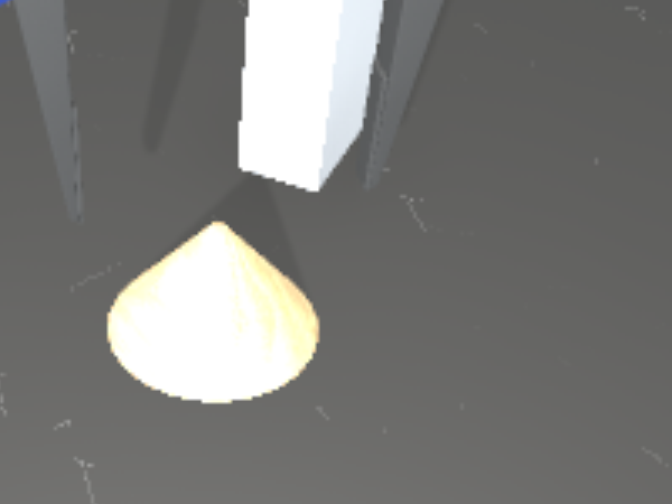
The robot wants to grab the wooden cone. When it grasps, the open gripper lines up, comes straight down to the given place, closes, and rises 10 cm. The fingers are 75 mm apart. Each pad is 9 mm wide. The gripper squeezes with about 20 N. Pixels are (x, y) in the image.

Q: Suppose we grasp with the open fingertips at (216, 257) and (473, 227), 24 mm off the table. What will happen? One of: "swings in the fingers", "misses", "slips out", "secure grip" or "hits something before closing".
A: hits something before closing
